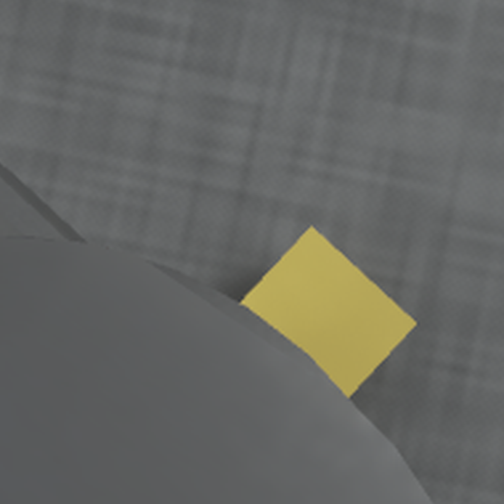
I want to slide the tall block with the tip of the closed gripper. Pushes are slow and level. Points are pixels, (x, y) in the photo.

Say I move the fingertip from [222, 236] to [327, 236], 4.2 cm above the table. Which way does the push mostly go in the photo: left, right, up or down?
right

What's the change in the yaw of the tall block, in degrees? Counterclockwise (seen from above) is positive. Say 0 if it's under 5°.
-31
